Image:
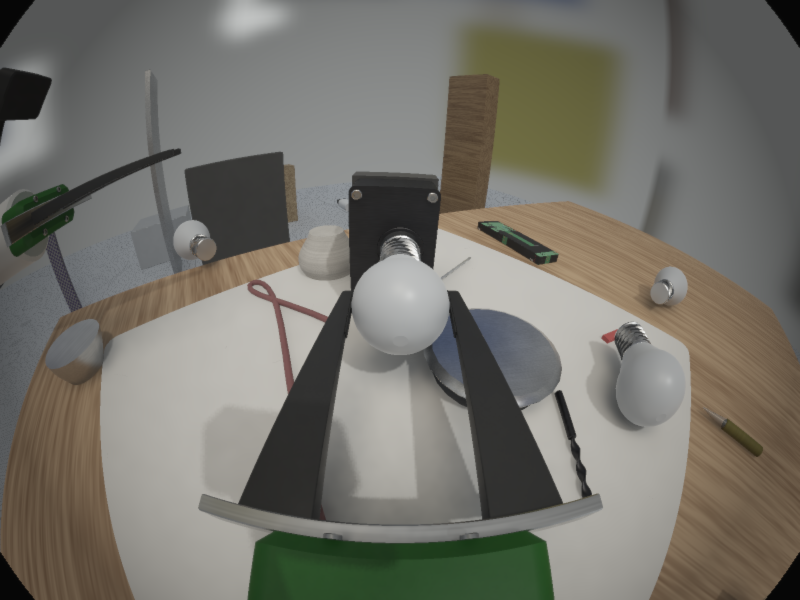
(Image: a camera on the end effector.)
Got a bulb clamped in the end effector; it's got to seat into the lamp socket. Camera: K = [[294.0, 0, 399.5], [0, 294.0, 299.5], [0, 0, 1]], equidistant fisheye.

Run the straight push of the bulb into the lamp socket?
No. Tilt the bulb's tail end 6° nearer to the camera, pivoting on its leading end. Then push it straight in.
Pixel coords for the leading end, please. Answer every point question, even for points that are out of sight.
(400, 251)
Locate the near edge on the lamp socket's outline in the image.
(400, 231)
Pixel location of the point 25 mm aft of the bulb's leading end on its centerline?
(400, 272)
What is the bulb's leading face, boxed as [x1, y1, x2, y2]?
[382, 235, 418, 266]
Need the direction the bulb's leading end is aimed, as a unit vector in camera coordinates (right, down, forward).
[0.00, -0.62, 0.78]
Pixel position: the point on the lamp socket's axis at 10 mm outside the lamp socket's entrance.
(400, 256)
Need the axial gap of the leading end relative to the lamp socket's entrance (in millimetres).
3.0
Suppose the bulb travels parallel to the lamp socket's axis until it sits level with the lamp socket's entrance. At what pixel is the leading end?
(400, 250)
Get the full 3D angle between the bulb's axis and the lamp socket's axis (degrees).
6
